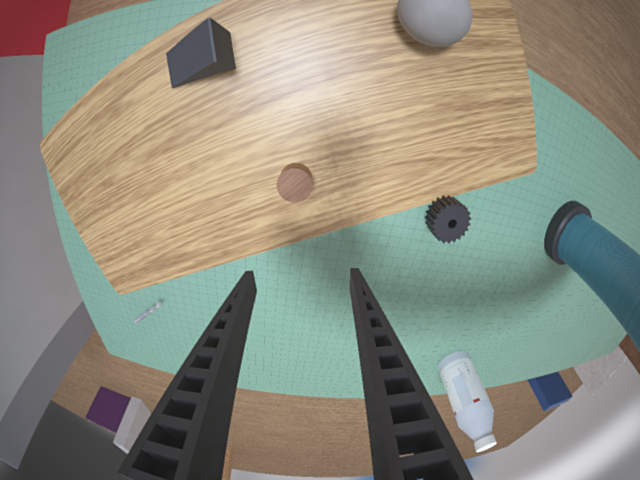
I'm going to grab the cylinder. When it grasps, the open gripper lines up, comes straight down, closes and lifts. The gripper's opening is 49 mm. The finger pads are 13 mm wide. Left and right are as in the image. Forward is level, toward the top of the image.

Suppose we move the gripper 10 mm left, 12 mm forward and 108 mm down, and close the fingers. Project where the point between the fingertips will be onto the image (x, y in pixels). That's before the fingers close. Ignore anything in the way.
(295, 191)

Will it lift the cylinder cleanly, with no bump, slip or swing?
Yes
